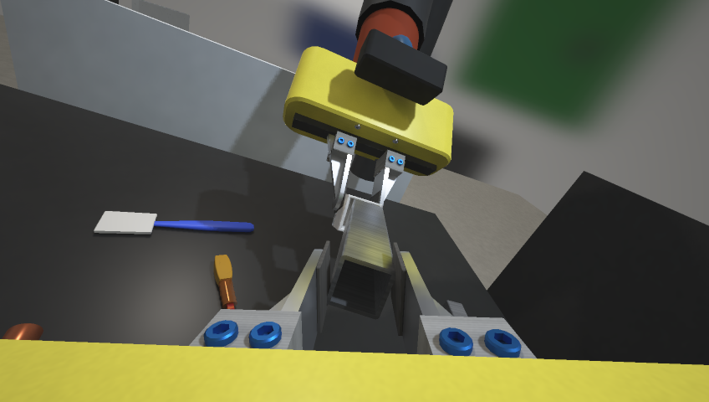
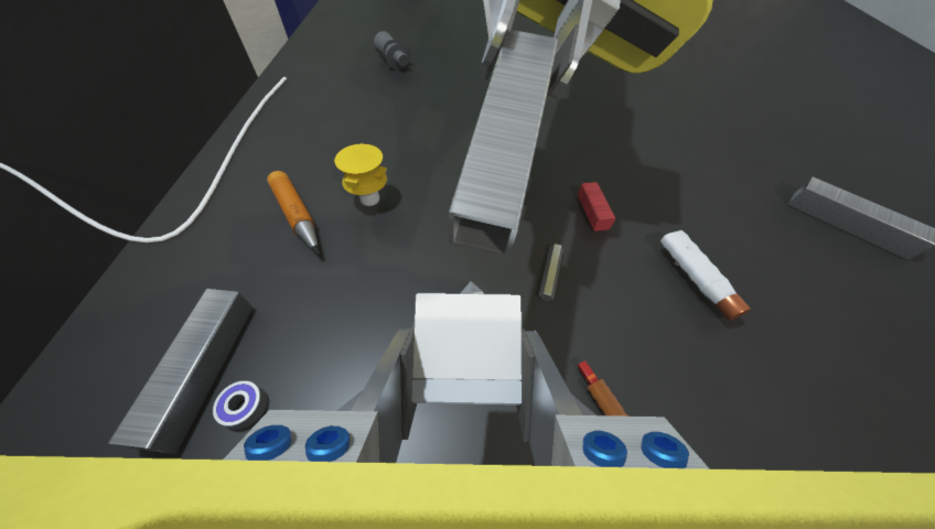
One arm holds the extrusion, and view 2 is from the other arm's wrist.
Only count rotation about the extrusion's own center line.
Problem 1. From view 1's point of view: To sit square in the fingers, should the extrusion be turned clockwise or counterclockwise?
Counterclockwise
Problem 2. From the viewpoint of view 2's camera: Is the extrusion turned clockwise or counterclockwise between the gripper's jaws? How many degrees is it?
18° counterclockwise
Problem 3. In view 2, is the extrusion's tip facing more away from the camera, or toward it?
Toward
